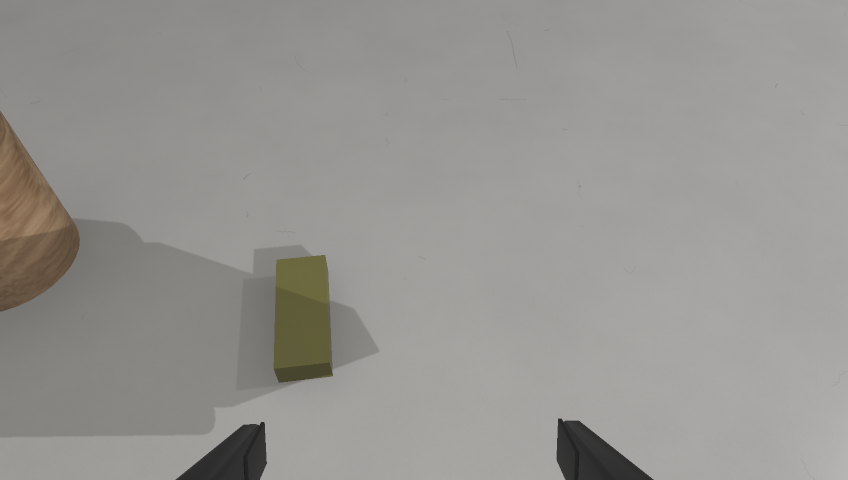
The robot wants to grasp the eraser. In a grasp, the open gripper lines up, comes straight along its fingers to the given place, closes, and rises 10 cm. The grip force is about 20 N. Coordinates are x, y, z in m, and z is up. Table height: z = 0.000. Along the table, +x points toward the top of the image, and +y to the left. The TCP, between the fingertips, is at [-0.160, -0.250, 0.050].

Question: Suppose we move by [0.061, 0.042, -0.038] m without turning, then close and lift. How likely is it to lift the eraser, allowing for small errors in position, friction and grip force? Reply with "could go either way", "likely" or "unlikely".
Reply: likely

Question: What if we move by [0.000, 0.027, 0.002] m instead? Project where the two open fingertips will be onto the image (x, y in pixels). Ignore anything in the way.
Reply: [159, 439] and [455, 435]

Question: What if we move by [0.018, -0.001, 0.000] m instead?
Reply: [278, 380] and [550, 377]

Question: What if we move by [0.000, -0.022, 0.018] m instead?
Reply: [342, 414] and [660, 411]

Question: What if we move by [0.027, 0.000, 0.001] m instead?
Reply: [281, 347] and [544, 345]

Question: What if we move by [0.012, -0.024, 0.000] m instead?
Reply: [360, 401] and [637, 398]
